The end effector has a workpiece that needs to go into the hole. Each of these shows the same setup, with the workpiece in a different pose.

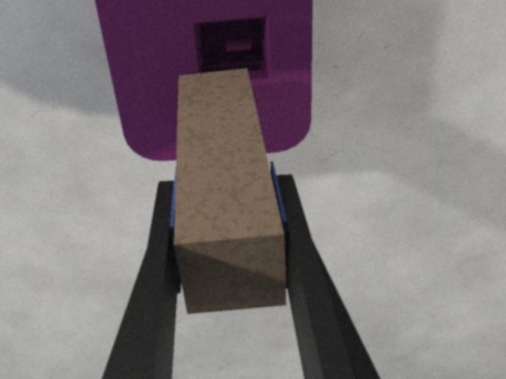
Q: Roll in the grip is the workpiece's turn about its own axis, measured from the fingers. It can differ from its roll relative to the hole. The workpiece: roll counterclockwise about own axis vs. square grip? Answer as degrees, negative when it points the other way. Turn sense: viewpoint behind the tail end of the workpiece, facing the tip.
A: 2
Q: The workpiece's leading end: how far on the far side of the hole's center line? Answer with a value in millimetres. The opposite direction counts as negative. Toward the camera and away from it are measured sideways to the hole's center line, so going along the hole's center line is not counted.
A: 12.4
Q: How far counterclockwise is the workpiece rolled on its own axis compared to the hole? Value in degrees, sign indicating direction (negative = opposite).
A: 0
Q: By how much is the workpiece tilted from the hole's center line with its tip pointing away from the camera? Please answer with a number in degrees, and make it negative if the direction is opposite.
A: 0
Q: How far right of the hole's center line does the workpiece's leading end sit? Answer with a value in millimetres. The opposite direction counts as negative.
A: -7.3
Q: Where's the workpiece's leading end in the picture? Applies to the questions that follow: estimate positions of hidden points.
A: x=216, y=100

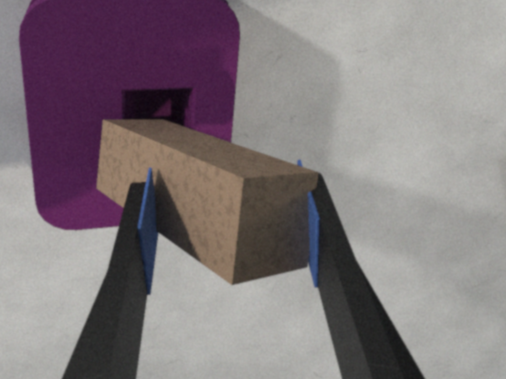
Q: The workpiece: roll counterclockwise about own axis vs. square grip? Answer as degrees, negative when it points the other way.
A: -12
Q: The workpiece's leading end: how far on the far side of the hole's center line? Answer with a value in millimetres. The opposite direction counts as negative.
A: 5.0
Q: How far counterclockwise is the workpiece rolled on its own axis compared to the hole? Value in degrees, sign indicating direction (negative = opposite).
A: -11
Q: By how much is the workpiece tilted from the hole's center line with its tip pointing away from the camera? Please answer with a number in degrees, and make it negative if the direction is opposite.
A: 13
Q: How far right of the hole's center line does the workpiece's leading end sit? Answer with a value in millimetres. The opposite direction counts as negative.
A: -11.3
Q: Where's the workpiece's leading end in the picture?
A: x=131, y=152

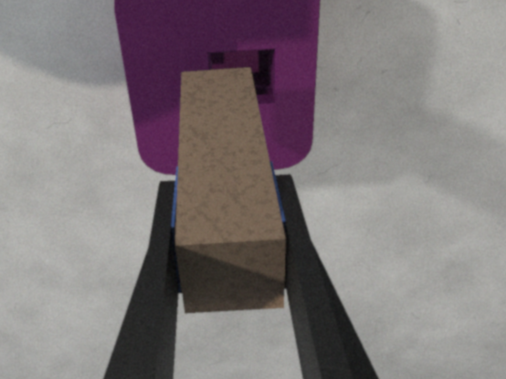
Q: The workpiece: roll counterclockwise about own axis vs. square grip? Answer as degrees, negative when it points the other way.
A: 0
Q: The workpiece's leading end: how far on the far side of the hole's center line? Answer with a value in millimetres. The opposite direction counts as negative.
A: -5.0
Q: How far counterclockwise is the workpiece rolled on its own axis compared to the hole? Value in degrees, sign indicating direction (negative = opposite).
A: 0
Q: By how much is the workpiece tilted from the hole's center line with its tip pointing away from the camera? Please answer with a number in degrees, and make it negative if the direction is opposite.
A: 0
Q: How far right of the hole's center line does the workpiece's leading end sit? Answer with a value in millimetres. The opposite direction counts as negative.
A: -9.9
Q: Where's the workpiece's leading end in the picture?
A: x=217, y=98
